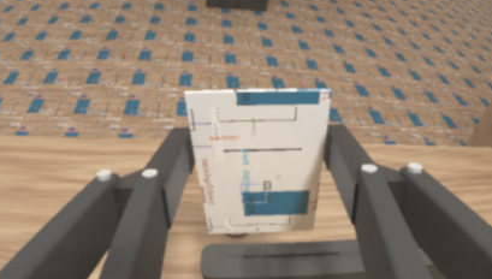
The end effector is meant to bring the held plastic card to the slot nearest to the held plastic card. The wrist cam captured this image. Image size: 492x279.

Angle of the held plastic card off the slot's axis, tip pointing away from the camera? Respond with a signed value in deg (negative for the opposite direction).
-1
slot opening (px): x=291, y=255
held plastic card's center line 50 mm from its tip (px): x=259, y=162
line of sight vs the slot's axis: 32 deg
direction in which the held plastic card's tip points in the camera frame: [-0.03, 0.75, 0.66]
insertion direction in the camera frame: [-0.05, 0.74, 0.67]
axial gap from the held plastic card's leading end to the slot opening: 21 mm
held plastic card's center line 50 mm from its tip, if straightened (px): x=260, y=163
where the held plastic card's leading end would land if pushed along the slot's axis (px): x=261, y=253
